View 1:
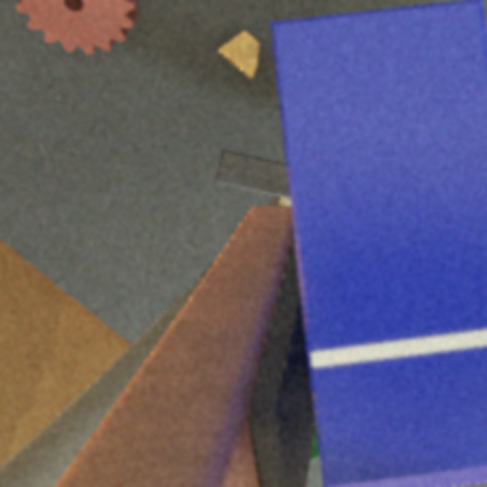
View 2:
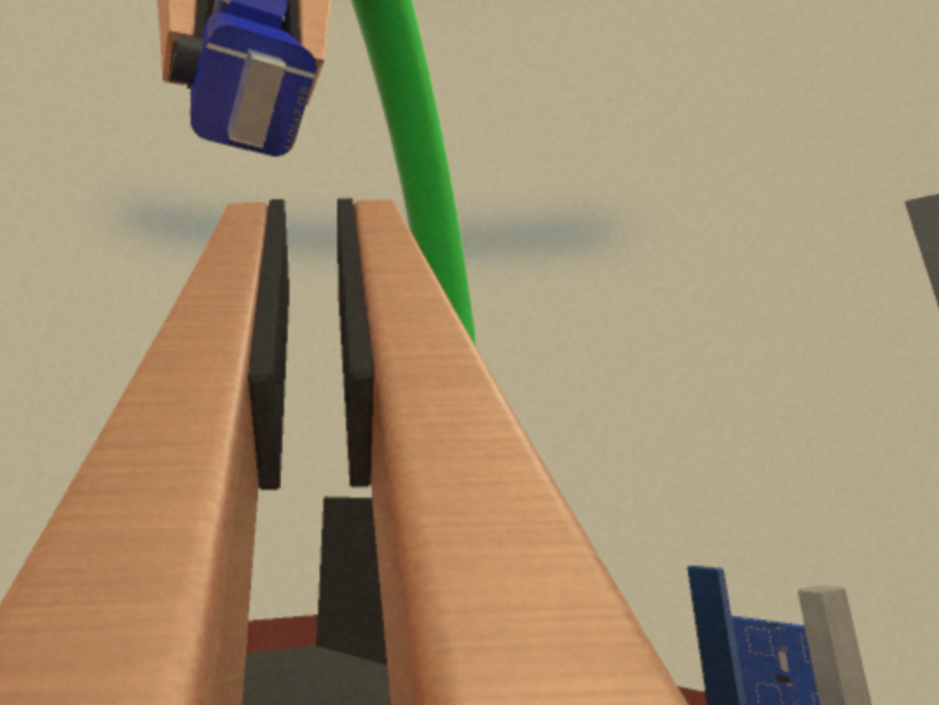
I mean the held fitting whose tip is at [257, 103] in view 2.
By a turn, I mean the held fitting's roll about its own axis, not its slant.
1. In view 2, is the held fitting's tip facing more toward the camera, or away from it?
Toward
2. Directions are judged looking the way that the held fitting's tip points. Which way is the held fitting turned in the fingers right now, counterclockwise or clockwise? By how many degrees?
Counterclockwise, 6°
